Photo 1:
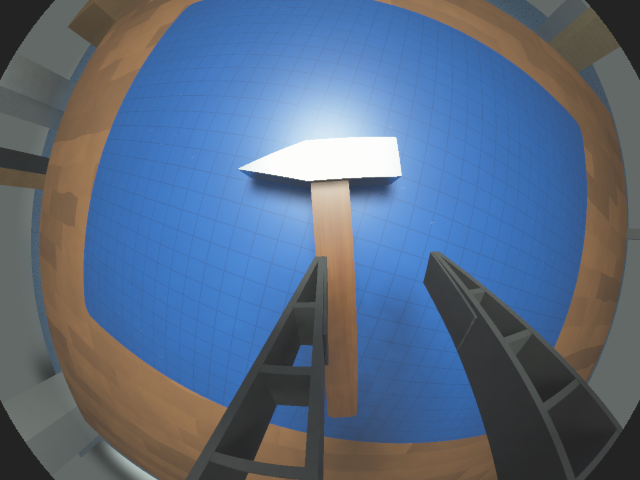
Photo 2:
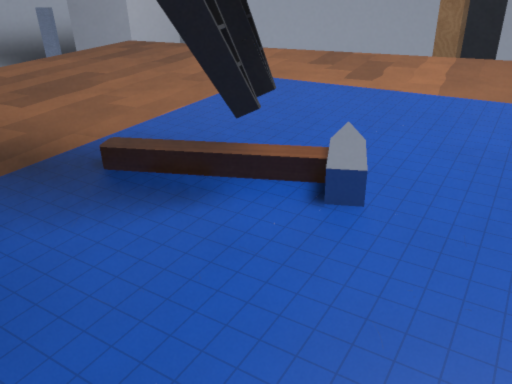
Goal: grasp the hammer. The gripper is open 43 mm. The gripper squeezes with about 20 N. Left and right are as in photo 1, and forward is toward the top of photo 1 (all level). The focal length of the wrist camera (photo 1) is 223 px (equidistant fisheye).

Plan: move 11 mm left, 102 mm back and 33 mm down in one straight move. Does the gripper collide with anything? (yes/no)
no

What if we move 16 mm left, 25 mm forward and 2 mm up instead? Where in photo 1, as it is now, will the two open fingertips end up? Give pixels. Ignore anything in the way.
[287, 211] and [393, 208]

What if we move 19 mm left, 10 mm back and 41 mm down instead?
[296, 276] and [368, 274]

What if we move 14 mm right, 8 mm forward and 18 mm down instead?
[356, 249] and [436, 246]

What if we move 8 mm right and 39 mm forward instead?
[346, 177] and [441, 178]
